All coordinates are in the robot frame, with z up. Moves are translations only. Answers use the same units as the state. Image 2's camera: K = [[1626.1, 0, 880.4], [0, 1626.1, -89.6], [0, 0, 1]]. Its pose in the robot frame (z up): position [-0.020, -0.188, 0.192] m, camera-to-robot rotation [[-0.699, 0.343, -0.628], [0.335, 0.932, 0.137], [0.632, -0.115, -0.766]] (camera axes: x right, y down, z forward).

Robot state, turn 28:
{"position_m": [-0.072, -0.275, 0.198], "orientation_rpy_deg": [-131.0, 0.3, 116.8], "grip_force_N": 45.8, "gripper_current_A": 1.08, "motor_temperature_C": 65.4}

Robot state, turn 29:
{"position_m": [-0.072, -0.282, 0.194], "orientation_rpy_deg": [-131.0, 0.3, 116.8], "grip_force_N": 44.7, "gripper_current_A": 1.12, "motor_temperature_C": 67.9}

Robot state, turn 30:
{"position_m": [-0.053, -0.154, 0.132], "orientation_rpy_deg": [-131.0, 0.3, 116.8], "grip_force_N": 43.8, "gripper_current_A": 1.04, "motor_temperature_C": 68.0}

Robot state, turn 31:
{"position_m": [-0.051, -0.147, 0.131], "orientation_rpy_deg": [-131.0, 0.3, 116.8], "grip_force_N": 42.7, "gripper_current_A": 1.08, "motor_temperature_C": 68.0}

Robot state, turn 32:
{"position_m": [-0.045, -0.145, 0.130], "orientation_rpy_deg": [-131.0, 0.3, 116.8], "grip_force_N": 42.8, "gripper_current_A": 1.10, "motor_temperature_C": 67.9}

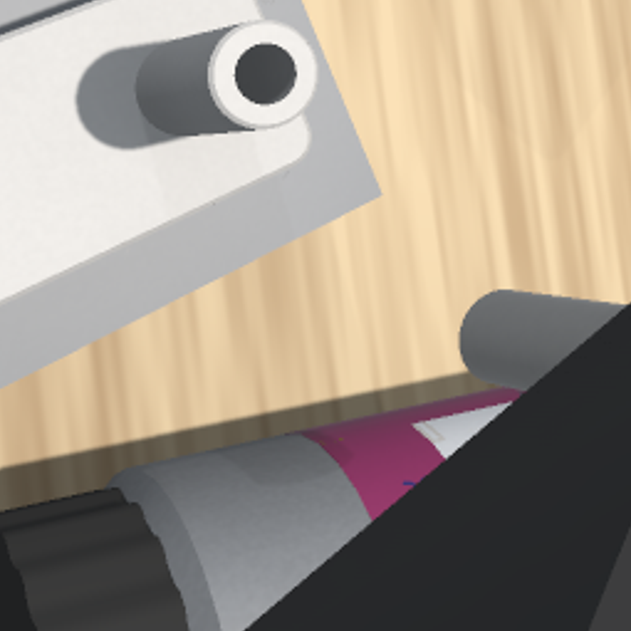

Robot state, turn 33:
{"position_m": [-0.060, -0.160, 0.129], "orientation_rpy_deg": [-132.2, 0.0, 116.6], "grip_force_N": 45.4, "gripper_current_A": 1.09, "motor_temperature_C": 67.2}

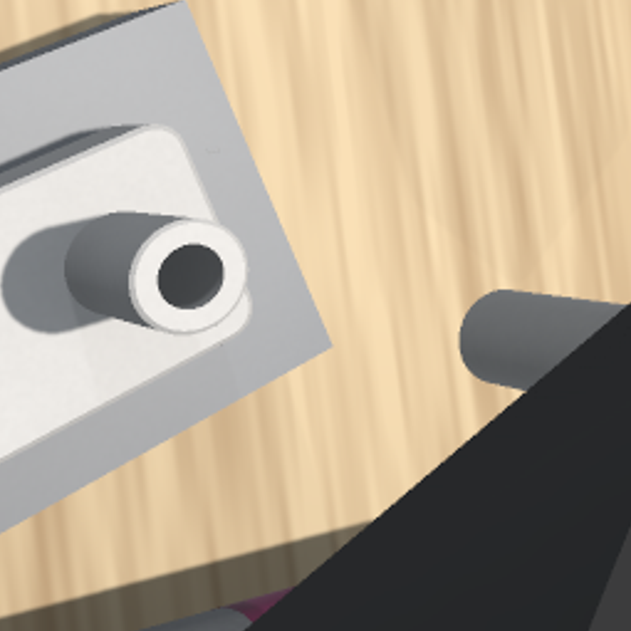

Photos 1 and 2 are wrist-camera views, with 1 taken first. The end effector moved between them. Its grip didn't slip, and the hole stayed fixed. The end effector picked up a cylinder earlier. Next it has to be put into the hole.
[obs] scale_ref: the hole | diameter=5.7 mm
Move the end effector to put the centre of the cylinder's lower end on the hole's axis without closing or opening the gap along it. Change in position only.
[0.000, 0.000, 0.000]
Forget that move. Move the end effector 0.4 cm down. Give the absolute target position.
[-0.060, -0.160, 0.125]
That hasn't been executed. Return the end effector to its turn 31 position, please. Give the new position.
[-0.051, -0.147, 0.131]
